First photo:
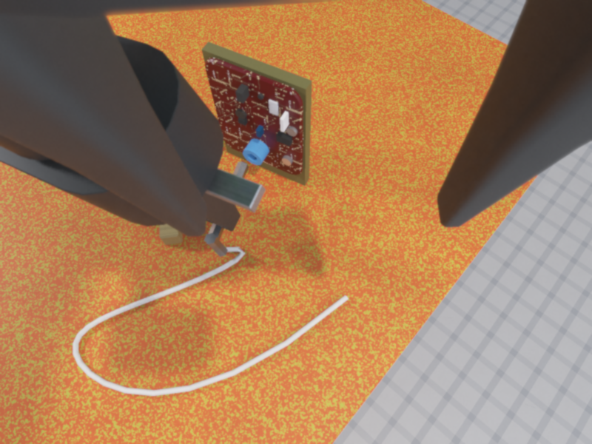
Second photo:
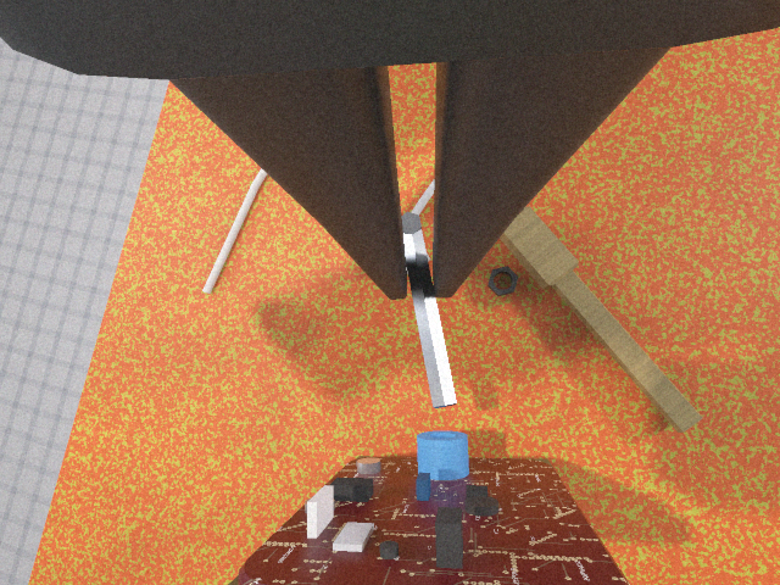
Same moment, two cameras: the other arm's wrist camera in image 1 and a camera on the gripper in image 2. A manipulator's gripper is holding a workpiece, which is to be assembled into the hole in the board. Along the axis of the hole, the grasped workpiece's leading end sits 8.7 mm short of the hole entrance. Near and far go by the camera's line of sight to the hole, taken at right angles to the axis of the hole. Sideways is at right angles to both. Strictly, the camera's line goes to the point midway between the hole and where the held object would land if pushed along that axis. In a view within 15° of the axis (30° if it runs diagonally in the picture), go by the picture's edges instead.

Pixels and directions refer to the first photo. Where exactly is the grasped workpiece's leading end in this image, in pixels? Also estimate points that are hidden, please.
(243, 164)
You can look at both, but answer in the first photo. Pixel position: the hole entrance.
(252, 157)
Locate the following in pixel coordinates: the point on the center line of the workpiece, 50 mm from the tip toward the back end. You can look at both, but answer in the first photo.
(216, 230)
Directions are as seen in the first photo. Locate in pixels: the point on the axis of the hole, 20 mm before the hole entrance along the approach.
(237, 179)
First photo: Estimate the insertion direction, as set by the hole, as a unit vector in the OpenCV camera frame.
[0.46, -0.79, 0.40]
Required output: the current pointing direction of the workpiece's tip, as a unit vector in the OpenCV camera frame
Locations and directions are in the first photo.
[0.30, -0.89, 0.34]
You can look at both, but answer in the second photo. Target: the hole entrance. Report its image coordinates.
(442, 435)
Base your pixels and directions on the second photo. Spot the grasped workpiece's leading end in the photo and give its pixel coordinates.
(445, 406)
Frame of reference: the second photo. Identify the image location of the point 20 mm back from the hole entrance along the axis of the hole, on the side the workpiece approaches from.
(439, 367)
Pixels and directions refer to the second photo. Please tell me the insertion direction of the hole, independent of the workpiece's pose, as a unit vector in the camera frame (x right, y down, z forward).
[0.02, 0.99, -0.13]
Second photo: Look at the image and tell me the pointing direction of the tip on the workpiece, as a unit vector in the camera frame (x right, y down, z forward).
[0.17, 0.95, -0.25]
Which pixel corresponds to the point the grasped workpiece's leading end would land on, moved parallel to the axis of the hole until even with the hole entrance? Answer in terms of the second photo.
(446, 437)
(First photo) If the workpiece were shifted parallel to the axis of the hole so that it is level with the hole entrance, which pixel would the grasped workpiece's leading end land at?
(250, 154)
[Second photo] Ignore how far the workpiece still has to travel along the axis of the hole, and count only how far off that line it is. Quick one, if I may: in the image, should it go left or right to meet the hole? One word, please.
left
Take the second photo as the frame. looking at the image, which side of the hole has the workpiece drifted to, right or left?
right
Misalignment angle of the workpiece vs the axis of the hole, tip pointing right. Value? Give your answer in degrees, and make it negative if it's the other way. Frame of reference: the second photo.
9
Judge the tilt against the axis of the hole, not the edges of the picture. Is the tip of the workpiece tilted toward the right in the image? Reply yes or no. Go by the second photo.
yes
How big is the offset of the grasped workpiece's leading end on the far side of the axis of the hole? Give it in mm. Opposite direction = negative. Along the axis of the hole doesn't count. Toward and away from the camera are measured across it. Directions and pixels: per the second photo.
-2.7
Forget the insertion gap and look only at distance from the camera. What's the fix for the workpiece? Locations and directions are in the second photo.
Move it away from the camera.
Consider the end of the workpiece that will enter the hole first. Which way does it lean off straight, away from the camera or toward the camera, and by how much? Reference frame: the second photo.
Toward the camera, 7°
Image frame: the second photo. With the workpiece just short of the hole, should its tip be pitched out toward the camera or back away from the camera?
Back away from the camera
